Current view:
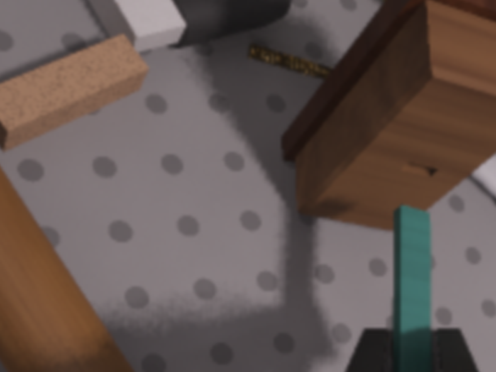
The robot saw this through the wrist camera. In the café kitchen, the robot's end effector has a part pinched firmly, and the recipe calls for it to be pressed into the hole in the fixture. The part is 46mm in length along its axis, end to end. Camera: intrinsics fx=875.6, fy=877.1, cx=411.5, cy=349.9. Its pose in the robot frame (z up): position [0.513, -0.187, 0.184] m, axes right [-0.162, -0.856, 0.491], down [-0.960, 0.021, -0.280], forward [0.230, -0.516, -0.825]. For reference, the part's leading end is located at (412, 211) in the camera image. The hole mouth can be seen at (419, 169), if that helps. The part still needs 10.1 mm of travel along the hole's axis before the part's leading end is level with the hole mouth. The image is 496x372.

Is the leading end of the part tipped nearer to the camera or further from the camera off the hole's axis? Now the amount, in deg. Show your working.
If it were straight, the part would be seen about 64° from end-on
It's seen about 62° from end-on
Its tail end leans 64 - 62 = 2° nearer to the camera, so its leading end points further from the camera
Final answer: Further, 2°

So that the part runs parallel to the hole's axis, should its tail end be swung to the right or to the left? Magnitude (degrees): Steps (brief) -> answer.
Leading end at (412, 211)
30 mm back along its center line: (412, 339)
If it were straight, that would be at (419, 341)
The difference has a component of 7.1 px to the left
At about 4.77 px/mm, that's 7.1 / 4.77 = 1.5 mm
Its tail end leans asin(1.5 / 30) = 3° that way, so its leading end points to the right
Final answer: Right, 3°

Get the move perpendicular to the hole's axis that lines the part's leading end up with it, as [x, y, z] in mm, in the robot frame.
[-0.3, -1.9, 1.0]

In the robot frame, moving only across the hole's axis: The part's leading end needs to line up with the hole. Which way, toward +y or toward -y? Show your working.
Move to the right ≈ 2.2 mm, along [-0.11, -0.85, 0.52]
Move further from the camera ≈ 0.1 mm, along [-0.07, -0.51, -0.86]
y: 2.2 × -0.85 + 0.1 × -0.51 = -1.9 mm
Final answer: -y

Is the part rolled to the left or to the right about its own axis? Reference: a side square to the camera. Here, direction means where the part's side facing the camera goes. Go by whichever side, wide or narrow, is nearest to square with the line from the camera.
Right

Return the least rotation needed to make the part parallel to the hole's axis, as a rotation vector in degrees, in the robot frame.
[0, 0, 3]

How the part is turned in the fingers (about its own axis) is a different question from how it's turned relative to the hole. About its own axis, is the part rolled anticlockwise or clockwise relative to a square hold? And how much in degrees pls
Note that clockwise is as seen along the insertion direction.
Hard to tell from this view: somewhere between 45° clockwise and 12° clockwise. I'd look again from closer, or from another side.

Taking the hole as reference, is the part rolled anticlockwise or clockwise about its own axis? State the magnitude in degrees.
Can't tell exactly from this view: probably between 17° clockwise and 16° anticlockwise. A closer look or another angle would help.

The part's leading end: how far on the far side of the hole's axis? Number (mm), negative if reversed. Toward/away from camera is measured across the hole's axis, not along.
-0.1

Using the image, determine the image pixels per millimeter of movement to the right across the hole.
4.5

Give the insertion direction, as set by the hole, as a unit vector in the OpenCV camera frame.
[-0.05, -0.95, 0.29]

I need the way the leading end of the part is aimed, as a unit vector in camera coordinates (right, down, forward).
[0.00, -0.95, 0.32]

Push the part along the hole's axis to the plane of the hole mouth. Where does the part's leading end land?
(409, 169)

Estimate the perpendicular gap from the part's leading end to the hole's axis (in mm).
2.2 mm
